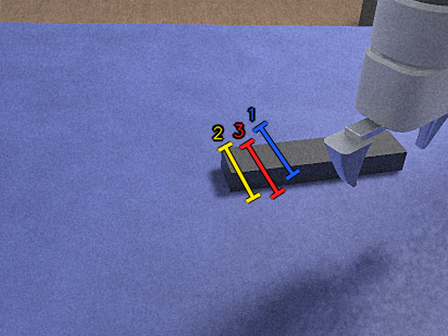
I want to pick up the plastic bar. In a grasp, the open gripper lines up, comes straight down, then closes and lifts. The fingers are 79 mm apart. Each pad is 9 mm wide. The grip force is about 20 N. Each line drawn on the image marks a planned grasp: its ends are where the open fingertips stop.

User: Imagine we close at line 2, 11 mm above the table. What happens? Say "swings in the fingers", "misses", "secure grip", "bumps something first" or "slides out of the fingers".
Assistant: secure grip
